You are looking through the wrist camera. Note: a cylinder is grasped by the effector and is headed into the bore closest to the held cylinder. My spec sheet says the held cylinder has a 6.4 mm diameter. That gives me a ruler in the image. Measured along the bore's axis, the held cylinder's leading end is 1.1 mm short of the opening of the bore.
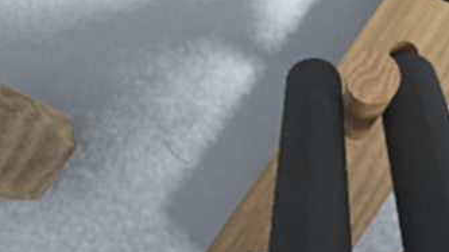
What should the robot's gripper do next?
It's lined up and straight, so push it straight in.
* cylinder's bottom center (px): (356, 124)
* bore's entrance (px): (356, 124)
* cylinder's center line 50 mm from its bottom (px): (365, 99)
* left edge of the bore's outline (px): (340, 124)
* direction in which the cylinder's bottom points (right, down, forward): [0.03, 0.23, 0.97]
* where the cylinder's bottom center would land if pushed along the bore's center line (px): (356, 125)
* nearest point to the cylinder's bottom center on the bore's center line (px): (356, 124)
